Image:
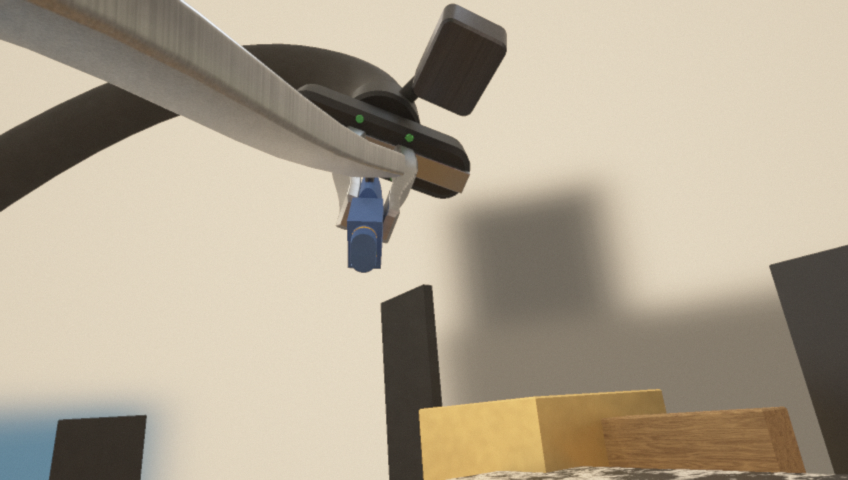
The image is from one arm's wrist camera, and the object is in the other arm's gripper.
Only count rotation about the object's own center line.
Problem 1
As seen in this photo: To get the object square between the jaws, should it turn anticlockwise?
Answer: No
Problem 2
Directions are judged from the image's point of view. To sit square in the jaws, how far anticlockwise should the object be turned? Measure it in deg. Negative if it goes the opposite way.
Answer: -19
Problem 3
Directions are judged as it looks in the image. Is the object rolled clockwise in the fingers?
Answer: No
